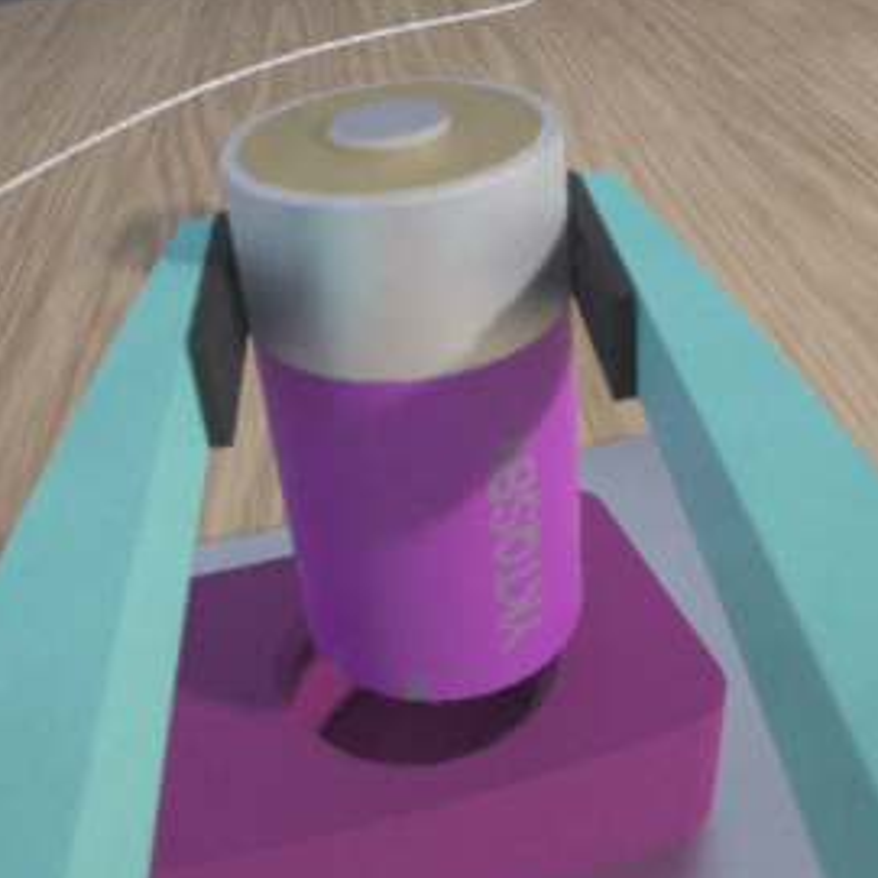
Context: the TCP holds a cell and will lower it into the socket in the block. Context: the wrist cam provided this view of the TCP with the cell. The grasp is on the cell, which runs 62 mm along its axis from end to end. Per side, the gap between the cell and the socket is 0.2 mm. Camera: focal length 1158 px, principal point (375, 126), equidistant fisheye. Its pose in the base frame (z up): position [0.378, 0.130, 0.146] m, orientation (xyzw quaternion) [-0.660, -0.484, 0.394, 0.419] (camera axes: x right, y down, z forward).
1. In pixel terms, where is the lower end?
(444, 602)
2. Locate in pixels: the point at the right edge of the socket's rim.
(541, 640)
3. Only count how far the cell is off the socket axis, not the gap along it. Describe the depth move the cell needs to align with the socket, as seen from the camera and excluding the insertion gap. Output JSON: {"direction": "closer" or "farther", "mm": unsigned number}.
{"direction": "farther", "mm": 4}
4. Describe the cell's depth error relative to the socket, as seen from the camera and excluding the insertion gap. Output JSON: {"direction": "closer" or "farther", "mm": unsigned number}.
{"direction": "closer", "mm": 4}
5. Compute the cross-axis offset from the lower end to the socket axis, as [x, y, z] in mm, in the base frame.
[-5.0, -3.7, 0.0]
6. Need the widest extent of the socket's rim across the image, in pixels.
255 px
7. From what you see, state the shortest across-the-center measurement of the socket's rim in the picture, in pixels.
178 px
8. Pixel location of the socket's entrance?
(415, 658)
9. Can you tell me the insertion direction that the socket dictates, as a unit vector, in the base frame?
[0.00, 0.00, -1.00]
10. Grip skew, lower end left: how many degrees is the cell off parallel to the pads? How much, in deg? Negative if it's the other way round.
0
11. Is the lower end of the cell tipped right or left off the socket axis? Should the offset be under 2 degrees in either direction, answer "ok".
ok
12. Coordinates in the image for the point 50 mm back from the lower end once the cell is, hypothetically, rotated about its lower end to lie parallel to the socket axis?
(401, 234)
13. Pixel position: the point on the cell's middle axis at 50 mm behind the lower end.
(401, 234)
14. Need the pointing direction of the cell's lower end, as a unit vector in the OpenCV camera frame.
[0.11, 0.93, 0.34]
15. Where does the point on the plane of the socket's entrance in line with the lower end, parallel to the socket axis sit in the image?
(452, 677)
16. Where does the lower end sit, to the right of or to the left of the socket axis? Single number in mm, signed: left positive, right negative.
-4
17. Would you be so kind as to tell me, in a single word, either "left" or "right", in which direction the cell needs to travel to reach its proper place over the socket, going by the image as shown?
left
